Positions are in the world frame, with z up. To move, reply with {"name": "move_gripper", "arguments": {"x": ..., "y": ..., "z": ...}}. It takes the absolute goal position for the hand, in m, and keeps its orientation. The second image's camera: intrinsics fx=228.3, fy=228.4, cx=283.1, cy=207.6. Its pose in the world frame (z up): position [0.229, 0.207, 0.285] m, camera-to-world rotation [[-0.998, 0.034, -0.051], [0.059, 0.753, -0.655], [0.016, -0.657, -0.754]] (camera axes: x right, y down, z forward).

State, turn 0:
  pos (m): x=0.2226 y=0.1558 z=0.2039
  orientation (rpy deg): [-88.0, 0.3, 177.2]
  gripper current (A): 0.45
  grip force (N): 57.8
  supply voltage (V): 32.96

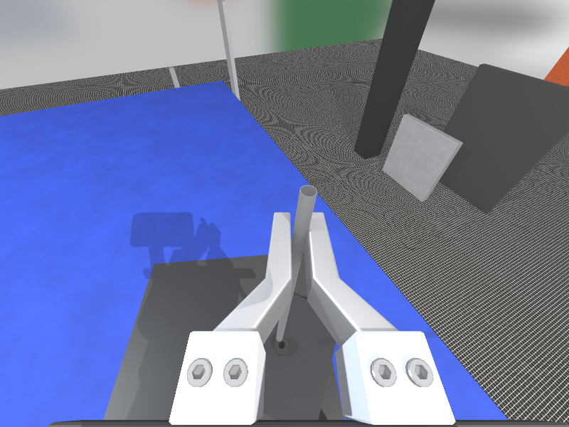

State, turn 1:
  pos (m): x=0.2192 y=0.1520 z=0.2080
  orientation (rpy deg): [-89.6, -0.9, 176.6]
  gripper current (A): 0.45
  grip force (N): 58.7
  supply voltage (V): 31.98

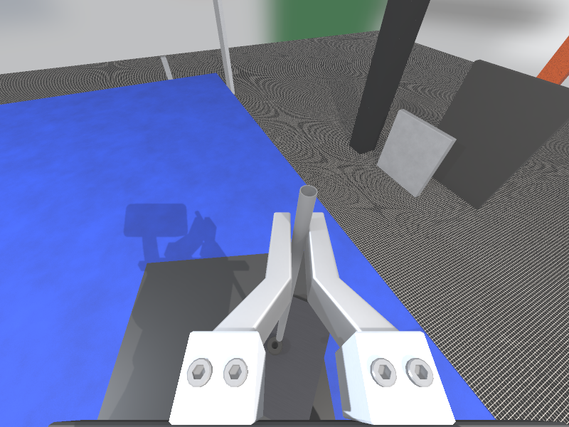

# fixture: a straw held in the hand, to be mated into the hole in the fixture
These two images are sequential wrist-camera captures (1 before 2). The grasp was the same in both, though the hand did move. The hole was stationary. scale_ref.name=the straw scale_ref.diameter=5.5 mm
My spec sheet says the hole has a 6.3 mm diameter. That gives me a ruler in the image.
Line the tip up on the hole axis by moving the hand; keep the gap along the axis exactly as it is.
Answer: {"name": "move_gripper", "arguments": {"x": 0.2234, "y": 0.1518, "z": 0.2080}}
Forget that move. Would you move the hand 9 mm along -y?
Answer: {"name": "move_gripper", "arguments": {"x": 0.2192, "y": 0.1430, "z": 0.2080}}
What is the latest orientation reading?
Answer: [-89.6, -0.9, 176.6]
